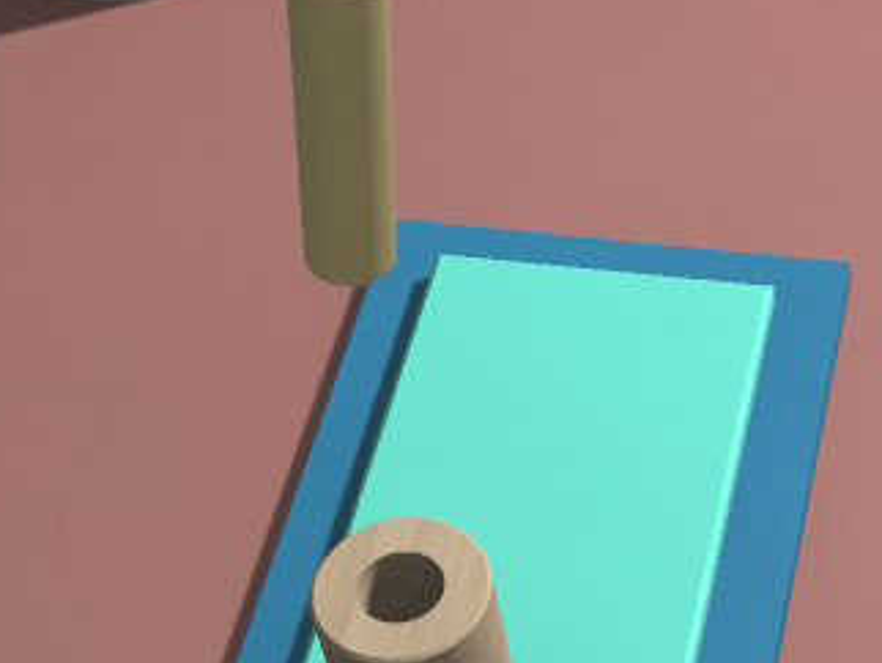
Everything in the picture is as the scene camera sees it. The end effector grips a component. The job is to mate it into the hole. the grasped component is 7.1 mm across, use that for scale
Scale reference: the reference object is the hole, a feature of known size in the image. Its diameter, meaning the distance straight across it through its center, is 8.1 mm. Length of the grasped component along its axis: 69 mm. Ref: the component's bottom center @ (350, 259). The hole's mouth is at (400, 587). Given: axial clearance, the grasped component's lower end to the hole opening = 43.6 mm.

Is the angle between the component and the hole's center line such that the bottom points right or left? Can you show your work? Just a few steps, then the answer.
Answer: Bottom at (350, 259)
20 mm back along its center line: (341, 71)
If it were straight, that would be at (302, 72)
The difference has a component of 37.9 px right
At about 14.1 px/mm, that's 37.9 / 14.1 = 2.7 mm
Its tail end leans asin(2.7 / 20) = 8° that way, so its bottom points left
Answer: left
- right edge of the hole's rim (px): (444, 575)
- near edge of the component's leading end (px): (357, 285)
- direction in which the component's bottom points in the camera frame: [-0.17, 0.62, 0.76]
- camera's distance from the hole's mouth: 24.2 cm
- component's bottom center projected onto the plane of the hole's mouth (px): (432, 582)
